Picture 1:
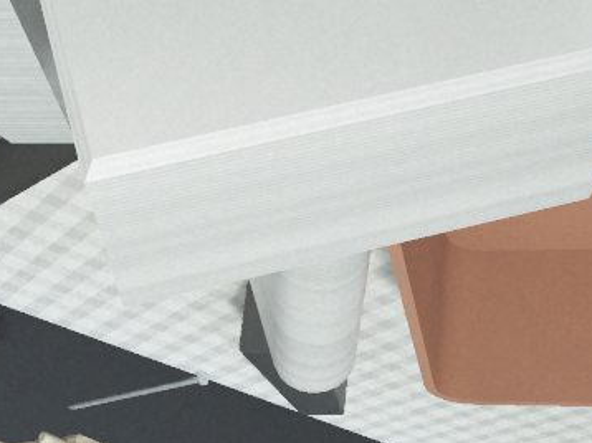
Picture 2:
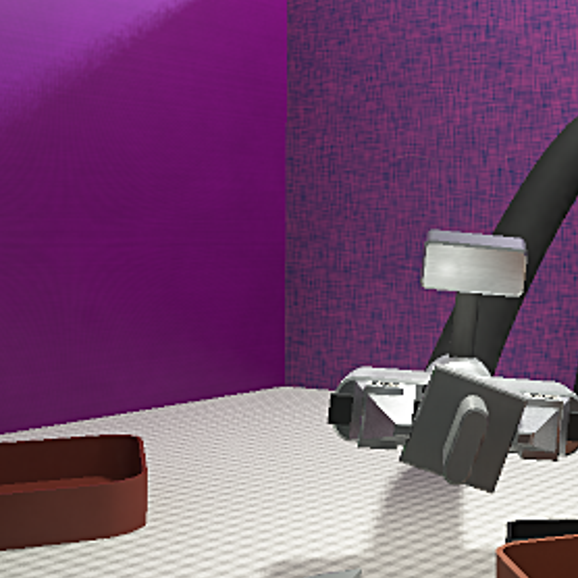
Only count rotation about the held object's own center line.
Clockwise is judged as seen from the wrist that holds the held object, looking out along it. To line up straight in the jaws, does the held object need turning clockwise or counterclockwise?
clockwise
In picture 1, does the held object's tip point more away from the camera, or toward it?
away
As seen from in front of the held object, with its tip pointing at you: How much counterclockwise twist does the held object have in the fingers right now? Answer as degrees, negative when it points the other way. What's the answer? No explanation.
-15.2
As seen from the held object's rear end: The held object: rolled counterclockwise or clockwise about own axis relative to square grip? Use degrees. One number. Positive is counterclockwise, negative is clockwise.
15.2
